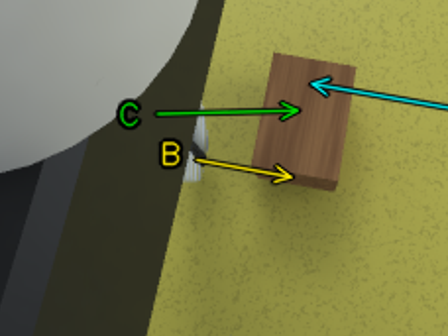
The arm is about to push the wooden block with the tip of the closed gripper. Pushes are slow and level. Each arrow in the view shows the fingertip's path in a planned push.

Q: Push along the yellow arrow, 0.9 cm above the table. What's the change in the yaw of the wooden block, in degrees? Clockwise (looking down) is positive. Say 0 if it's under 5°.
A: -32

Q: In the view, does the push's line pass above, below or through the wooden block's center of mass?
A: Below it

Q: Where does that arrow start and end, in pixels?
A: From [196, 159] to [290, 177]
